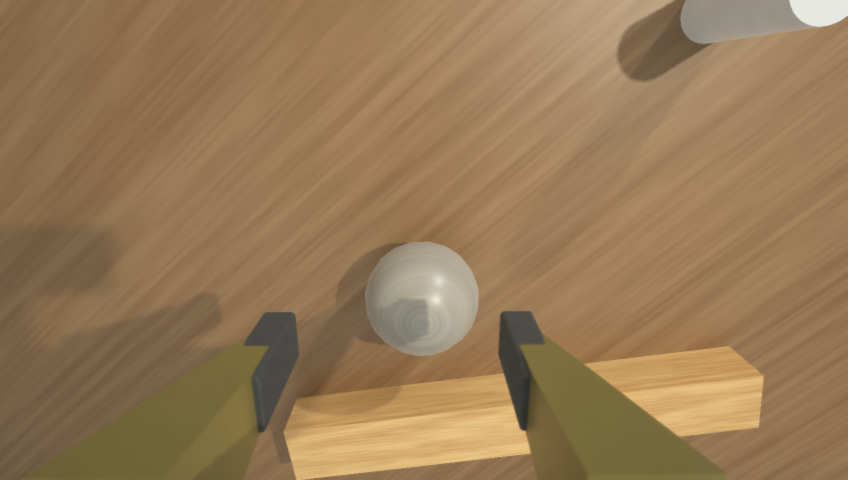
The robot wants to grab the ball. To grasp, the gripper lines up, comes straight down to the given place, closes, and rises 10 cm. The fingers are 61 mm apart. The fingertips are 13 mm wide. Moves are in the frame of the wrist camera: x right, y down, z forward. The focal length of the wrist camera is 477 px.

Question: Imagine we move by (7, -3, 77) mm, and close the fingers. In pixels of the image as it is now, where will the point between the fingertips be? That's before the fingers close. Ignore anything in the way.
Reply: (422, 295)

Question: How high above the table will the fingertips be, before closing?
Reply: 33 mm

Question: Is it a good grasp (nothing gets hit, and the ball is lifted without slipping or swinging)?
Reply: Yes.
